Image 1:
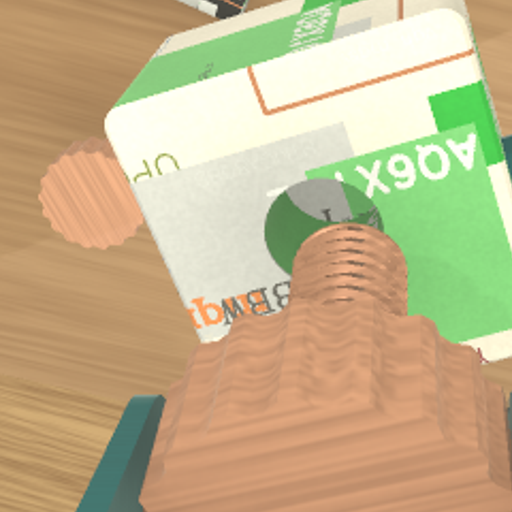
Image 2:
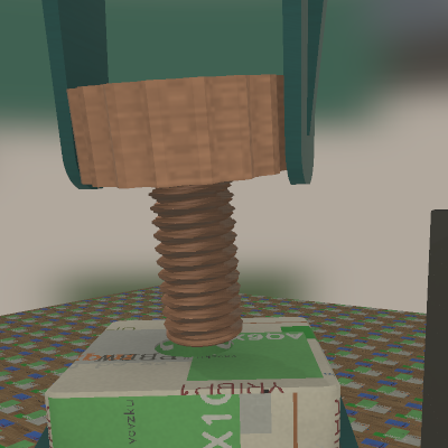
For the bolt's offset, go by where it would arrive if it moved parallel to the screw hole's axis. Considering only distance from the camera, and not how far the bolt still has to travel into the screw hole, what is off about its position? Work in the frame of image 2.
It is too close to the camera
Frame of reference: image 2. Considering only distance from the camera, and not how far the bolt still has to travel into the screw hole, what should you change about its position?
Move it farther from the camera
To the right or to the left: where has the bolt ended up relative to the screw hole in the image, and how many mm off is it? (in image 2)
To the right, 2.3 mm
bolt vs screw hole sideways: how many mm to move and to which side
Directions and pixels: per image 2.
2.3 mm, left
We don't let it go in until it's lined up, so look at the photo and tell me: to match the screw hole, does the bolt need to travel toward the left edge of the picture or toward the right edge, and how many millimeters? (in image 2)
Toward the left edge, 2.3 mm
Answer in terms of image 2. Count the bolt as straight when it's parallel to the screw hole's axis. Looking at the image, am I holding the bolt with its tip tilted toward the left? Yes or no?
No
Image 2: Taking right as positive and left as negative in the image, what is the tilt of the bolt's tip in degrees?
3.2°
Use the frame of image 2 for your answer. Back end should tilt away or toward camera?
away
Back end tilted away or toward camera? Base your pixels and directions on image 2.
toward
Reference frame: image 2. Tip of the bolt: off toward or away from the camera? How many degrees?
Away, 8.0°
